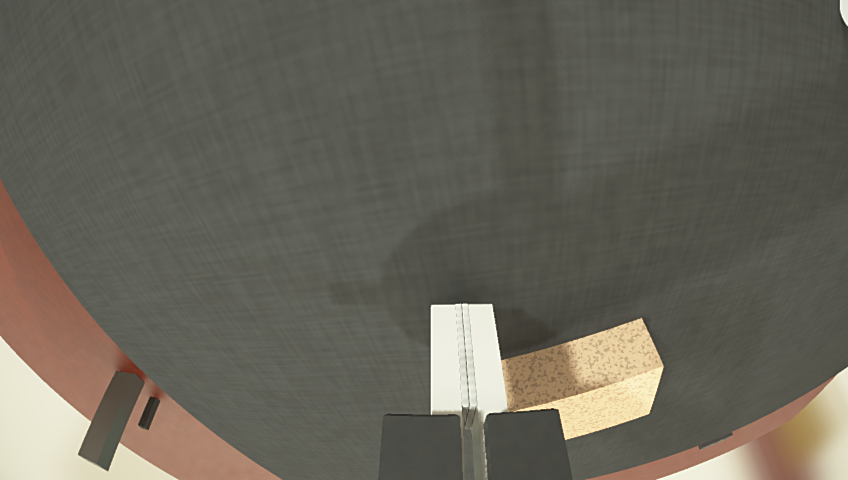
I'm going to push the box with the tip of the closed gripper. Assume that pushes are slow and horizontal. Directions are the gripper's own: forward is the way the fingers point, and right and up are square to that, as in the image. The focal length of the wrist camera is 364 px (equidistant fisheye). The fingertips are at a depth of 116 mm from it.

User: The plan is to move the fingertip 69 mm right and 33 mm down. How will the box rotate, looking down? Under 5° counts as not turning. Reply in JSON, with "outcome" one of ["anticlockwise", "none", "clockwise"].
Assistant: {"outcome": "clockwise"}

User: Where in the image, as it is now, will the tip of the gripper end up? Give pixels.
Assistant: (614, 361)

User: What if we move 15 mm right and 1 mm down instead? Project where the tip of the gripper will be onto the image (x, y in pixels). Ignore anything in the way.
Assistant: (503, 321)
